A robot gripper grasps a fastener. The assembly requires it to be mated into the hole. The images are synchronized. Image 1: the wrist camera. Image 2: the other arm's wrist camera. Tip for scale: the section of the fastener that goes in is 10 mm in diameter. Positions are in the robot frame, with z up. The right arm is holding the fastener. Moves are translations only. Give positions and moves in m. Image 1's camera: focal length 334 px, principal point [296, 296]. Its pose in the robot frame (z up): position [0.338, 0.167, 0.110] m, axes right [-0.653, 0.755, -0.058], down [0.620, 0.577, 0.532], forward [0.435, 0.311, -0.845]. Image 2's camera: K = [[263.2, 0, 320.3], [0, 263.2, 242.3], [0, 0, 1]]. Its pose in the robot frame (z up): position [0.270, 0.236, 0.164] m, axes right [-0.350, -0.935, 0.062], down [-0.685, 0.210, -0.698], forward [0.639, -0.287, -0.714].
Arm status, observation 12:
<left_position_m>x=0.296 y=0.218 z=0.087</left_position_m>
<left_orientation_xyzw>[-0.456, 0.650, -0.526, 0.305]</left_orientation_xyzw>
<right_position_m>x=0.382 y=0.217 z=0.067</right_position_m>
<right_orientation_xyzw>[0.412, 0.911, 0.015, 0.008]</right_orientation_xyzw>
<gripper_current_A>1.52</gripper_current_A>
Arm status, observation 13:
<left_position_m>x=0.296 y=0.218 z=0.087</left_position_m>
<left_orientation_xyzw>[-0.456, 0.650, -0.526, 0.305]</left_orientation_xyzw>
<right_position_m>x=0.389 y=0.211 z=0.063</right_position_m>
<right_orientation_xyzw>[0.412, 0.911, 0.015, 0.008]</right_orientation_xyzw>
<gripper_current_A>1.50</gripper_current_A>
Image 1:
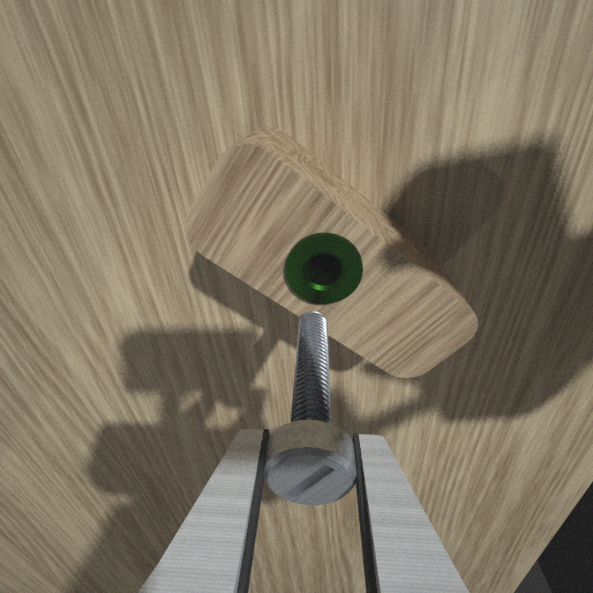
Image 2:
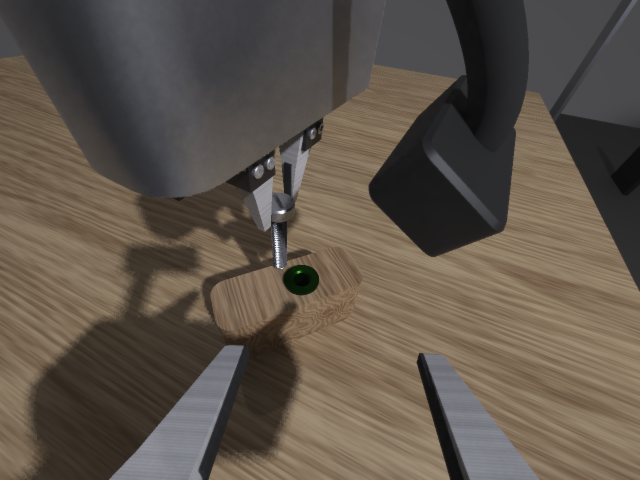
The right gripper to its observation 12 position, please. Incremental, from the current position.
x=-0.007 y=0.006 z=0.004

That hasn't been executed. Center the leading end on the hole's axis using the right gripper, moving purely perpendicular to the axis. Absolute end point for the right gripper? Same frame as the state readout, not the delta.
x=0.372 y=0.200 z=0.063

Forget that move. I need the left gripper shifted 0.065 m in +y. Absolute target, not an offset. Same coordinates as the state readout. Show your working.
Now at x=0.296 y=0.218 z=0.087
Move by x=0.000 y=0.065 z=0.000
x: 0.296 + 0.000 = 0.296
y: 0.218 + 0.065 = 0.283
z: 0.087 + 0.000 = 0.087
Final answer: x=0.296 y=0.283 z=0.087
